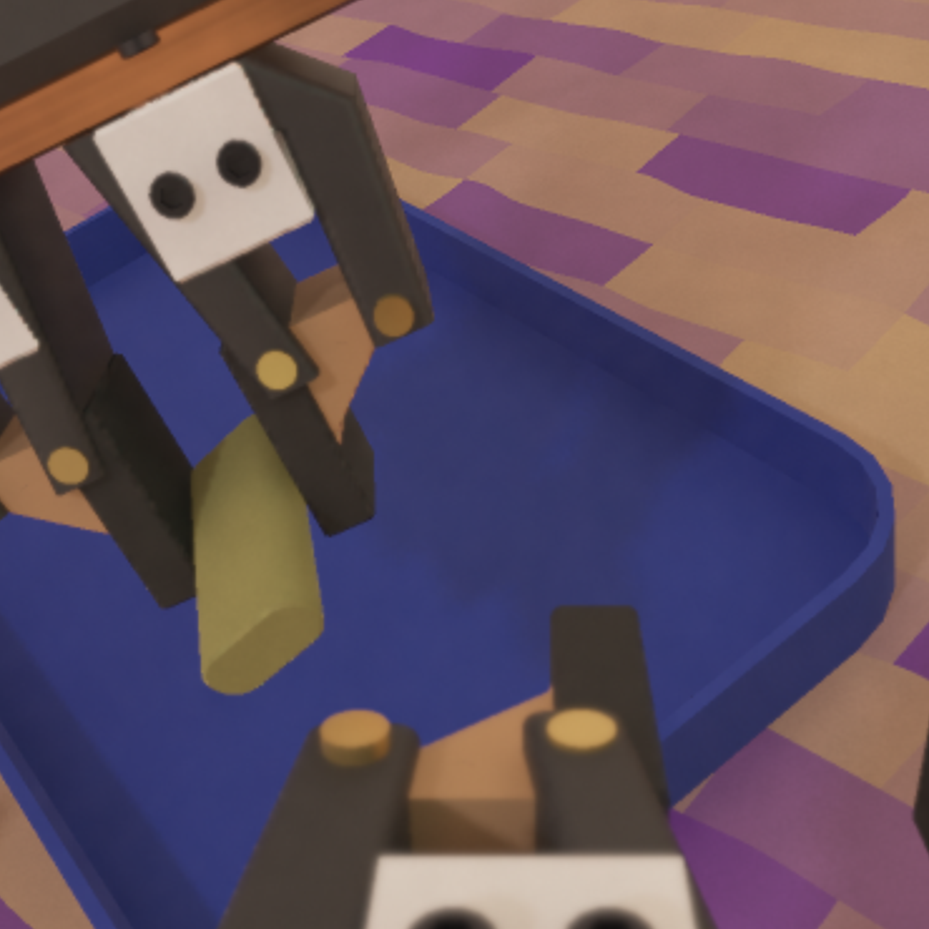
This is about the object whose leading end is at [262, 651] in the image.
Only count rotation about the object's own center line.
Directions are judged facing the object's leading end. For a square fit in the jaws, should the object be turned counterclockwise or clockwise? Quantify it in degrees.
Clockwise, 20°
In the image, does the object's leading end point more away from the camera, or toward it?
Toward
